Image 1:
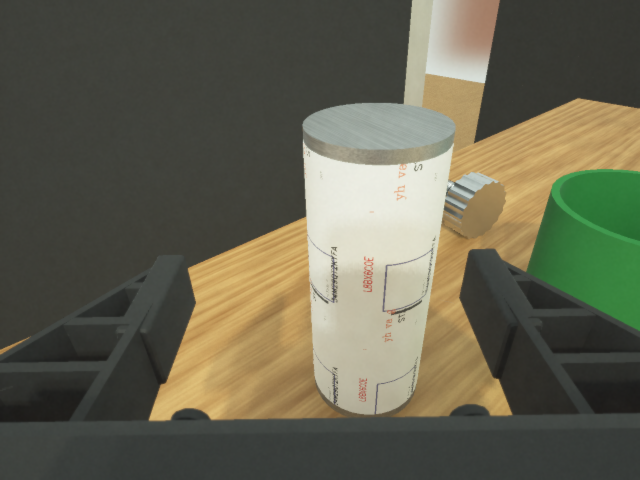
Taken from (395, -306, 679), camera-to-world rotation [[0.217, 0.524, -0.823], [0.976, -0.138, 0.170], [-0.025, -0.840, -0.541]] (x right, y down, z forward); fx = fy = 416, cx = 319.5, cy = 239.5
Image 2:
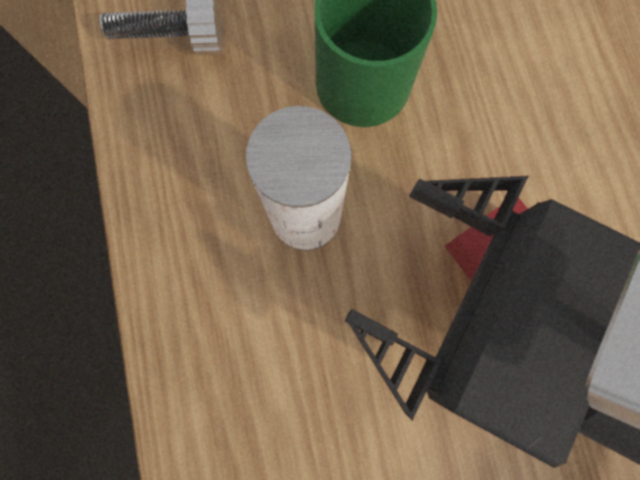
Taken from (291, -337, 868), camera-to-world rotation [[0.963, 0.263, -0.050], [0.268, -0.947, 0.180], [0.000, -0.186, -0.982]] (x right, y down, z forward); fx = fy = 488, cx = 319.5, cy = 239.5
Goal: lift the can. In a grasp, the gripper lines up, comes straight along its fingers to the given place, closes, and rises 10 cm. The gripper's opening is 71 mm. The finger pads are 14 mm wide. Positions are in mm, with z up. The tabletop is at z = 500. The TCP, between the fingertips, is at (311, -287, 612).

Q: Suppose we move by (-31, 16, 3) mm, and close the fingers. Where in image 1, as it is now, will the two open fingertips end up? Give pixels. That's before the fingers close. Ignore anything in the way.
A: (244, 208) and (462, 204)

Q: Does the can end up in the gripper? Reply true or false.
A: false

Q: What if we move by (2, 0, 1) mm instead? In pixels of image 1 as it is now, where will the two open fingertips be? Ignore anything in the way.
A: (190, 281) and (467, 276)

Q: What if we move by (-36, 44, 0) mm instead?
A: (322, 198) and (525, 193)
